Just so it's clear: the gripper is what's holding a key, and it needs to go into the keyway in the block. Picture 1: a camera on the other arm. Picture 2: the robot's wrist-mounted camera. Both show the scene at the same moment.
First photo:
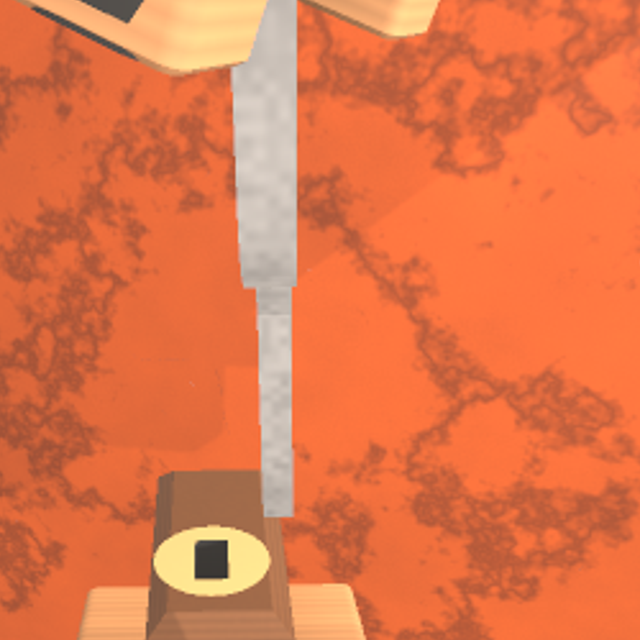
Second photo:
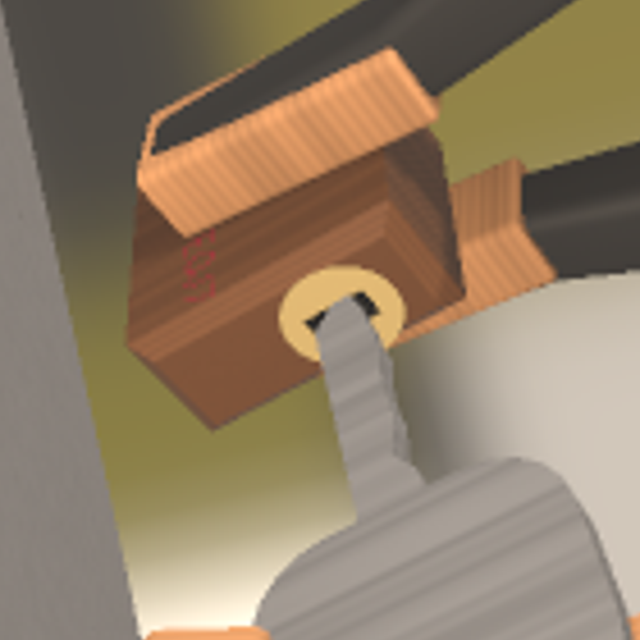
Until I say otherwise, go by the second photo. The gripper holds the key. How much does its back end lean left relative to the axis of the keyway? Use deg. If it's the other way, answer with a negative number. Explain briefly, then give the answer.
Tip at (347, 309)
30 mm back along its center line: (407, 541)
If it were straight, that would be at (367, 552)
The difference has a component of 41.3 px right
At about 13.05 px/mm, that's 41.3 / 13.05 = 3.2 mm
Its back end leans asin(3.2 / 30) = 6° that way, so its tip points left
Answer: -6
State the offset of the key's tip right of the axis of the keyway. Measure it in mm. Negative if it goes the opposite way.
0.5
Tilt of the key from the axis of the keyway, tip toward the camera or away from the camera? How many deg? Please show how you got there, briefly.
If it were straight, the key would be seen about 39° from end-on
It's seen about 38° from end-on
Its back end leans 39 - 38 = 1° toward the camera, so its tip points away from the camera
Answer: Away, 1°
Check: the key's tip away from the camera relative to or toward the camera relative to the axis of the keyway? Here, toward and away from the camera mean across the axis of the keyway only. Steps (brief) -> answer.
The second photo: tip at (347, 309), keyway at (342, 316)
The first photo: tip at (278, 511), keyway at (211, 559)
Let g be the gap along the axis, d the offset away from the second photo's camera, and s the offset to the right in the second photo
s ≈ 0.5 mm
In the second photo it looks -0.6 mm out along the axis: 0.63 g + 0.78 d = -0.6
In the first photo it looks 6.5 mm across the axis (right is positive): -0.87 d - 0.5 s = 6.5
Solving: g = 8.7 mm, d = -7.8 mm
Answer: Toward
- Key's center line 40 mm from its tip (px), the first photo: (270, 85)
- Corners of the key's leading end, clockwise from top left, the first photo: (264, 505), (292, 505), (292, 517), (263, 517)
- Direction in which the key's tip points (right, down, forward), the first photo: [0.07, 0.82, 0.57]
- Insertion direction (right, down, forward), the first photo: [0.04, 0.88, 0.48]
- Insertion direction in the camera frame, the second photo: [-0.06, -0.63, 0.78]
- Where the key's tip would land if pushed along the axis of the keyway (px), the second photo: (342, 251)
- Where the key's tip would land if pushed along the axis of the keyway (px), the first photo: (277, 583)
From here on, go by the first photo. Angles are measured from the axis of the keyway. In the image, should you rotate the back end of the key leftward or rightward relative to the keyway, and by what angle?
Rightward, 2°
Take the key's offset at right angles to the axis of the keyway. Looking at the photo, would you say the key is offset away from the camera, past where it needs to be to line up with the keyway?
No
